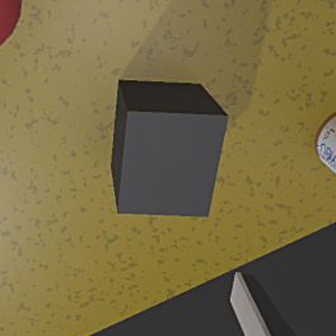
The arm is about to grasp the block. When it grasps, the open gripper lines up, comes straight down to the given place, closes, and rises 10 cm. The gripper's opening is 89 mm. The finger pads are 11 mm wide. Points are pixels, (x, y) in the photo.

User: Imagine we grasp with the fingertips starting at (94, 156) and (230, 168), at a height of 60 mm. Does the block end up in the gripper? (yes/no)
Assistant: yes
